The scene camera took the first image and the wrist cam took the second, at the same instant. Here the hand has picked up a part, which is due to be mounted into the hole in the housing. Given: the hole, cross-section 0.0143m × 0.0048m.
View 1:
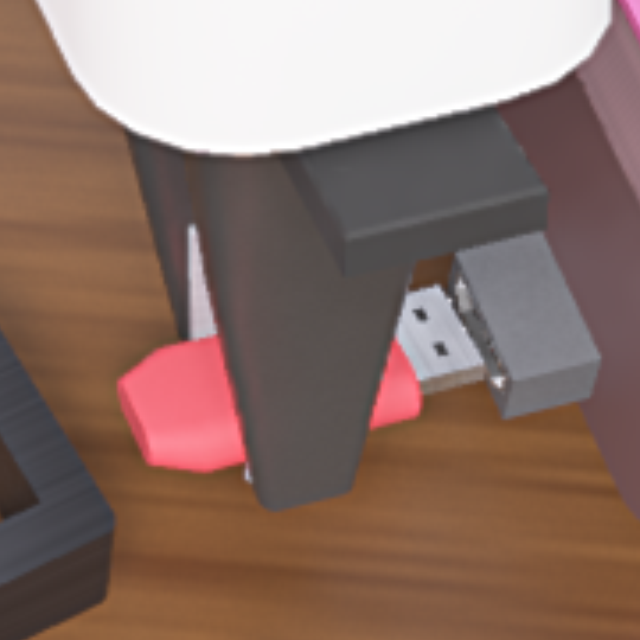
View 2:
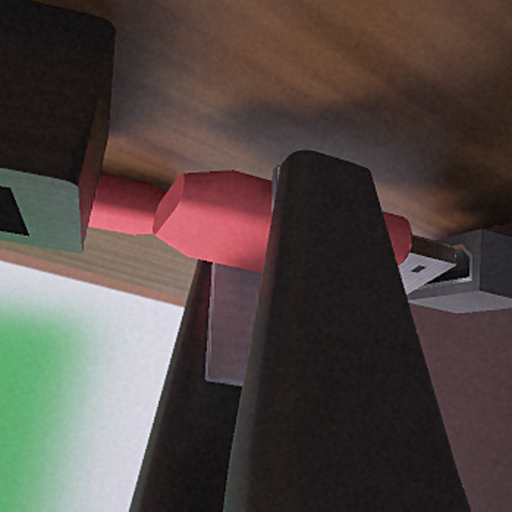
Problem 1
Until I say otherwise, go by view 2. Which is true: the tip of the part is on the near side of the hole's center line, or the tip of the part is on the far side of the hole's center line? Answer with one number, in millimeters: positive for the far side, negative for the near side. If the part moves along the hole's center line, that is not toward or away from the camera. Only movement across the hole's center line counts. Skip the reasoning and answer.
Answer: -0.2
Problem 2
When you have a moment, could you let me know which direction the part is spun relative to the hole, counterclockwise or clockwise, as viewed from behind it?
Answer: Counterclockwise
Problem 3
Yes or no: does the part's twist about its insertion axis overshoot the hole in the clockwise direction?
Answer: No
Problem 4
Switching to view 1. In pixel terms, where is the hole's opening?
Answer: (479, 335)
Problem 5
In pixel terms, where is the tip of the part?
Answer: (463, 336)
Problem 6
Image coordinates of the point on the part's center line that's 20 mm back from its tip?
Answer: (309, 376)
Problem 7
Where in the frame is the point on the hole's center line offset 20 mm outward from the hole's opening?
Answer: (325, 373)
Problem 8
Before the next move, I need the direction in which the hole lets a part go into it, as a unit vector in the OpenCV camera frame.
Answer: [0.96, -0.20, 0.17]
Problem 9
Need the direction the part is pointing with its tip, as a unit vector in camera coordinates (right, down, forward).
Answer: [0.96, -0.21, 0.18]
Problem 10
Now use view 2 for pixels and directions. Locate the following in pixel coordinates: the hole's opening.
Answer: (439, 267)
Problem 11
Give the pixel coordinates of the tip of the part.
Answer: (427, 268)
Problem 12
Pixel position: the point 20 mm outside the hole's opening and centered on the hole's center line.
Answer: (329, 239)
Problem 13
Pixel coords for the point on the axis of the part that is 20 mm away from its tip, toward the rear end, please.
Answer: (315, 241)
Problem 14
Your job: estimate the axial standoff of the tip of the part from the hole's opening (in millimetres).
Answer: 2.2
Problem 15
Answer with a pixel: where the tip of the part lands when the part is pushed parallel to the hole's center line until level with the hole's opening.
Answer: (439, 271)
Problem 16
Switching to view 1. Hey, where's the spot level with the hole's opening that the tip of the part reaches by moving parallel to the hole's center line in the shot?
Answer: (479, 332)
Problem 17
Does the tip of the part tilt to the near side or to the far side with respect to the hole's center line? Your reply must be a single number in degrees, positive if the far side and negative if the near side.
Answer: 0
